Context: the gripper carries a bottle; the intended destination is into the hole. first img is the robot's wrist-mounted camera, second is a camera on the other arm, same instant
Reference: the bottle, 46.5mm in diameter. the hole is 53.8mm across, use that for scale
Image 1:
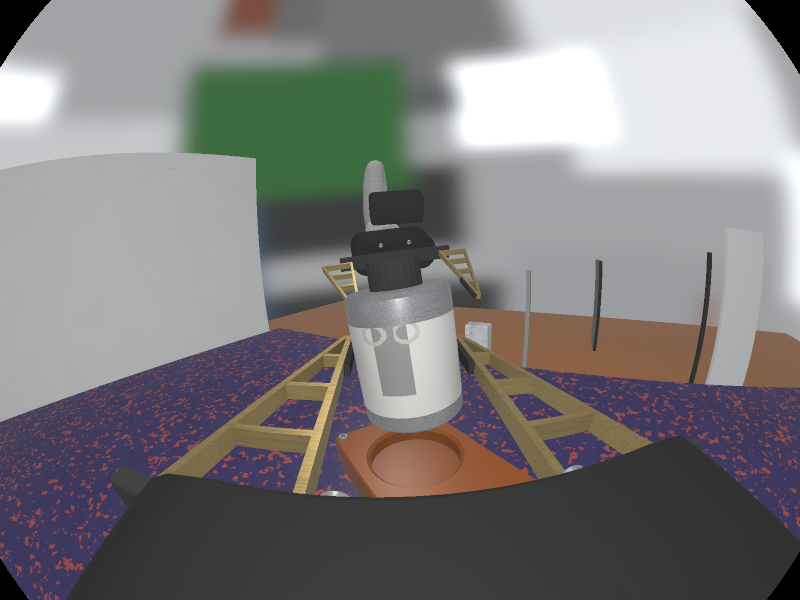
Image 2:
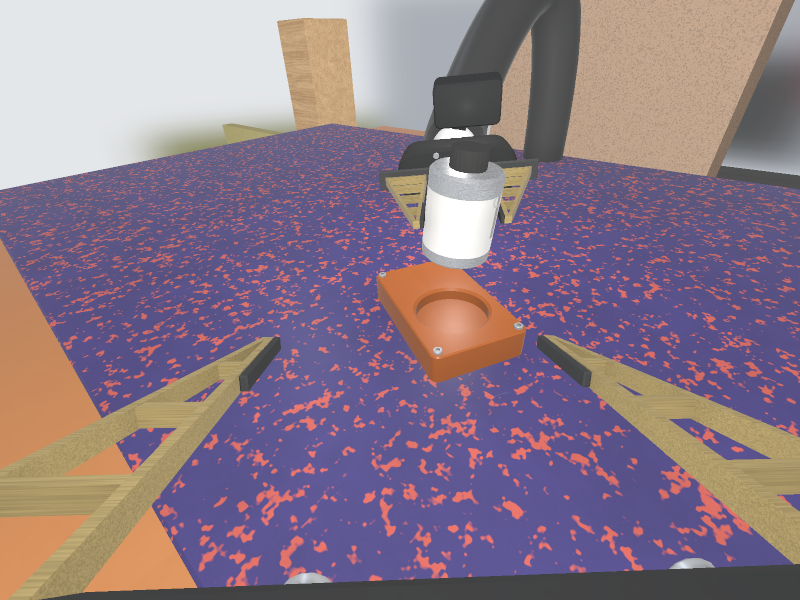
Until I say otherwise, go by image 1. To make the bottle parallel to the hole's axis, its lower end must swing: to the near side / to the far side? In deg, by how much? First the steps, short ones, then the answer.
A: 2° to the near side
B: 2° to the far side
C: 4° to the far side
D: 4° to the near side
Lower end at (415, 408)
50 mm back along its center line: (399, 308)
If it were straight, that would be at (410, 307)
The difference has a component of 0.7 px to the far side
At about 0.46 px/mm, that's 0.7 / 0.46 = 1.5 mm
Its top leans asin(1.5 / 50) = 2° that way, so its lower end points to the near side
=> B
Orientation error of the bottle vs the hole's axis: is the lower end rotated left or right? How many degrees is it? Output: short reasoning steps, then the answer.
Lower end at (415, 408)
50 mm back along its center line: (399, 308)
If it were straight, that would be at (410, 307)
The difference has a component of 10.8 px left
At about 2.3 px/mm, that's 10.8 / 2.3 = 4.7 mm
Its top leans asin(4.7 / 50) = 5° that way, so its lower end points right
=> 5° right
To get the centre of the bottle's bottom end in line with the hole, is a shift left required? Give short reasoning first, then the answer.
Lower end at (415, 408), hole at (415, 453)
Gap along the axis ≈ 39.2 mm
Pushed straight in, it lands at (417, 466)
Its miss has a component of 1.6 px right
Scale that way ≈ 1.76 px/mm
Offset = 1.6 / 1.76 = 0.9 mm
=> Yes
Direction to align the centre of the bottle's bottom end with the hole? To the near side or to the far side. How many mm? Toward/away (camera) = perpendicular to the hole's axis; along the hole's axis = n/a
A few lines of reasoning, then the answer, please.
Image 1: lower end at (415, 408), hole at (415, 453)
Image 2: lower end at (454, 253), hole at (452, 308)
Let g be the gap along the axis, d the offset away from image 1's camera, and s the offset to the right in image 1
s ≈ 0.9 mm
In image 1 it looks 22.1 mm out along the axis: 0.76 g + 0.65 d = 22.1
In image 2 it looks 39.1 mm out along the axis: 0.81 g - 0.58 d + 0.02 s = 39.1
Solving: g = 39.5 mm, d = -12.2 mm
=> 12.2 mm to the far side
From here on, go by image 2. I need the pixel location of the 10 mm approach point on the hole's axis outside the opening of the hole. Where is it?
(452, 297)
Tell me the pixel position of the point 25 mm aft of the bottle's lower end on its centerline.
(459, 220)
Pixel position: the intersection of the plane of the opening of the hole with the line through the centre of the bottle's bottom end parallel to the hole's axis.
(451, 299)
